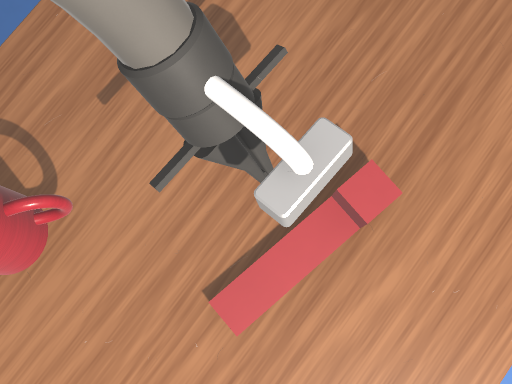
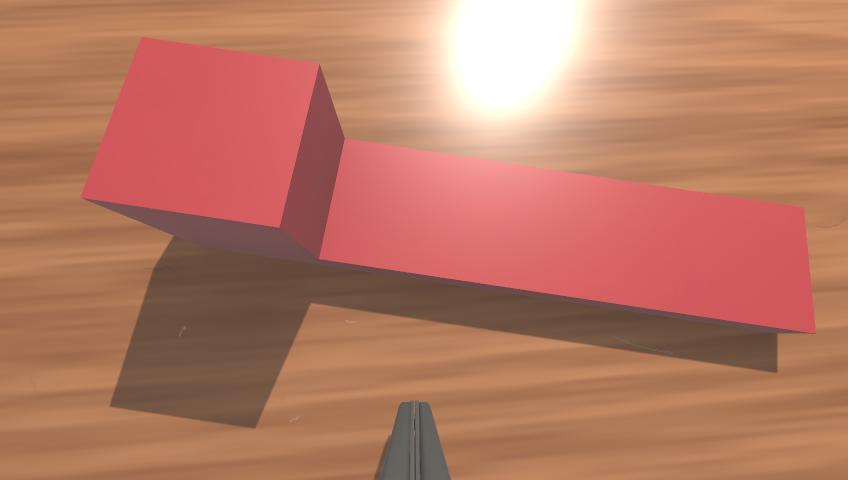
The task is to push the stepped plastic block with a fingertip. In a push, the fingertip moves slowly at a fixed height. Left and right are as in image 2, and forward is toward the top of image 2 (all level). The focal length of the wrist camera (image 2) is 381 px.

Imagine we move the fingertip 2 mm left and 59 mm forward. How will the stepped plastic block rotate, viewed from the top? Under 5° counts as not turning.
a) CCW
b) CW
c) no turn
c

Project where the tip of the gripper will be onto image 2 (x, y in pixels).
[409, 185]

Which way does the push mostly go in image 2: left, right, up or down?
up

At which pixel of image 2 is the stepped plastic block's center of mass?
[412, 205]

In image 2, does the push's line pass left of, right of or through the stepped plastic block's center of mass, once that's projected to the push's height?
Through it

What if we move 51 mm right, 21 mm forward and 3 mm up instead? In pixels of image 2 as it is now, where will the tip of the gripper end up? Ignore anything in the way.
[609, 323]

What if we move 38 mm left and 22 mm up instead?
[216, 432]
